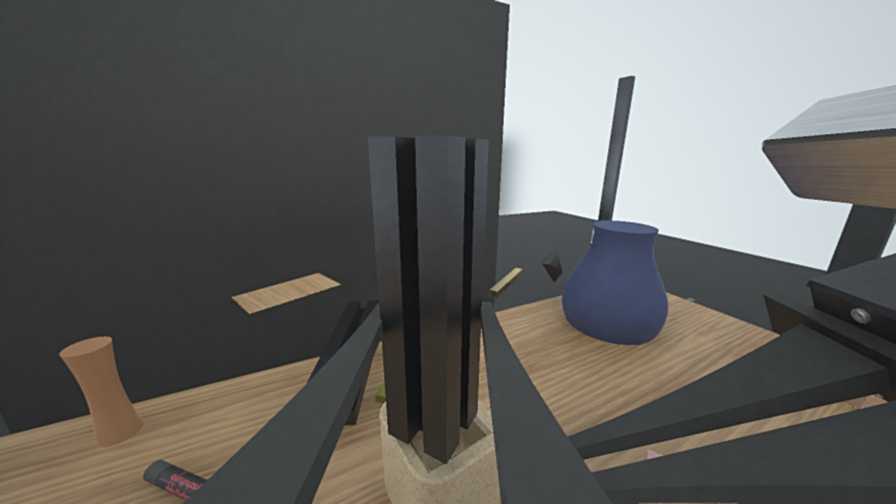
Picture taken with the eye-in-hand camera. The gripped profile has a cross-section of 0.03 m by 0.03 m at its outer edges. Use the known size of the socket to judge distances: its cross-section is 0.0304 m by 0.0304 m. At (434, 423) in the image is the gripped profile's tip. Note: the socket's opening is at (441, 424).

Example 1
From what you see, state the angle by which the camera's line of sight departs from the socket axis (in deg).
44°
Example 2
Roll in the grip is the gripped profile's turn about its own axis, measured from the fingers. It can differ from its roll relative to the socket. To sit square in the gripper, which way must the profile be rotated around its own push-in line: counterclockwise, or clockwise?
It must be rotated counterclockwise, by 28 degrees.
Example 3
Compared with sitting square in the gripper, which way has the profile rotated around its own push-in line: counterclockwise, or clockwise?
It has rotated clockwise, by 28 degrees.
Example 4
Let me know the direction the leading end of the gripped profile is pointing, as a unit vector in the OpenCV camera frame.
[-0.01, 0.95, 0.30]
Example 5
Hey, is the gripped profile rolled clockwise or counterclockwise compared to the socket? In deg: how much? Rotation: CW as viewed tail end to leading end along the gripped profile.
counterclockwise, 27°
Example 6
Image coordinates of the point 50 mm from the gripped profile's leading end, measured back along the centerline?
(433, 327)
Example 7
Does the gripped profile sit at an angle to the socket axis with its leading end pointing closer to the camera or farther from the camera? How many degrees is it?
0°
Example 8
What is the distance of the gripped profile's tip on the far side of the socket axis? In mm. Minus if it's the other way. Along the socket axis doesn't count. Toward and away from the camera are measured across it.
-3.1
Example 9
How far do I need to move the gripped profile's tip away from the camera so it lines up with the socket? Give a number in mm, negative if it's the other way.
3.1
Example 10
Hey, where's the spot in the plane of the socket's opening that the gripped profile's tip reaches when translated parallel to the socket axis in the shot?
(434, 430)
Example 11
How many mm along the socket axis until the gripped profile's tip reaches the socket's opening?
4.3 mm
